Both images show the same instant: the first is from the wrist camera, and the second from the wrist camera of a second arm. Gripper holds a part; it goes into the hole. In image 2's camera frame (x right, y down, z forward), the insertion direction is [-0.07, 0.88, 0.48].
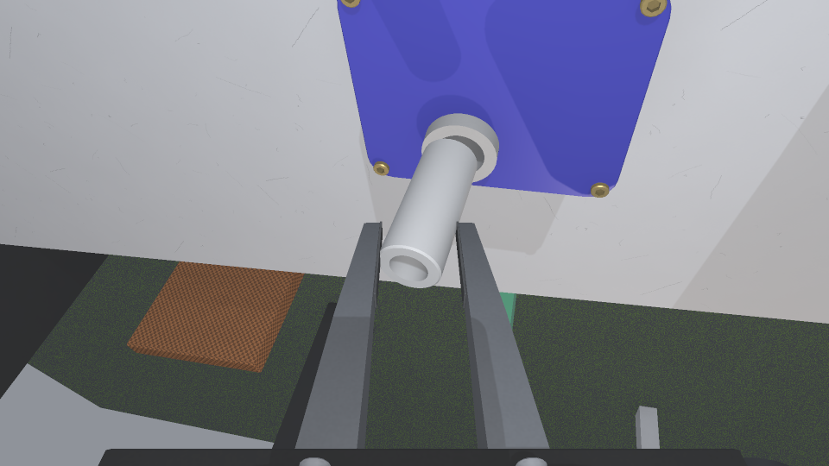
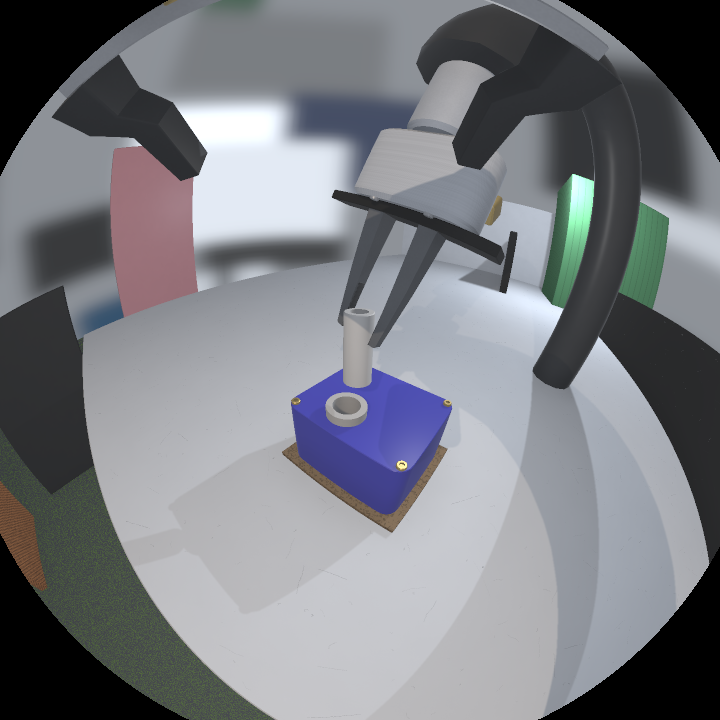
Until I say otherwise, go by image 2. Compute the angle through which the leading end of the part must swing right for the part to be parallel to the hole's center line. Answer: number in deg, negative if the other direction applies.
-2

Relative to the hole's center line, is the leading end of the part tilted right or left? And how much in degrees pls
2° right

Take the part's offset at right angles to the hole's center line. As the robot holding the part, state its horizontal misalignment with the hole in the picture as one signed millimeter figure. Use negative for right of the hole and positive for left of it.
-6.0 mm

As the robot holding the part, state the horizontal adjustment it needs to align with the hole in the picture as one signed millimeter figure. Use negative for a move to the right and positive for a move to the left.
+6.0 mm

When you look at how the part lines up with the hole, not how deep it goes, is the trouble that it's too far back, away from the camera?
Yes

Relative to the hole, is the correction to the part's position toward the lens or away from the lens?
Toward the lens

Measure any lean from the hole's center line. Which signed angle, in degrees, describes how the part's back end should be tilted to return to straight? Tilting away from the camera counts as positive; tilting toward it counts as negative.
-4°

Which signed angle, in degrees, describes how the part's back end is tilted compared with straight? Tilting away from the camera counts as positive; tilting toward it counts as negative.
+4°
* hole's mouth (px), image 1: (458, 155)
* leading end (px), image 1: (449, 161)
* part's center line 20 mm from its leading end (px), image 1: (433, 203)
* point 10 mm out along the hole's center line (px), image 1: (453, 175)
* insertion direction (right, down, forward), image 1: [0.22, -0.76, 0.61]
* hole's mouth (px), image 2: (346, 405)
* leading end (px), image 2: (357, 380)
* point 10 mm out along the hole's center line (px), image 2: (347, 393)
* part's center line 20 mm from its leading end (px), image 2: (358, 352)
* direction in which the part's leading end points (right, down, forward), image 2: [-0.04, 0.91, 0.42]
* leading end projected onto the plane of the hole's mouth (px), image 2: (356, 397)
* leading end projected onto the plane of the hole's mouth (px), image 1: (457, 133)

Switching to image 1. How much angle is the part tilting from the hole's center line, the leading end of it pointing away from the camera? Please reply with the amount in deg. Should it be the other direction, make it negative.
1

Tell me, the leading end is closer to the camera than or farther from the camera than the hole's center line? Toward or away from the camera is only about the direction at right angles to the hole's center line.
closer

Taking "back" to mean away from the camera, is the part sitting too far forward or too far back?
too far forward
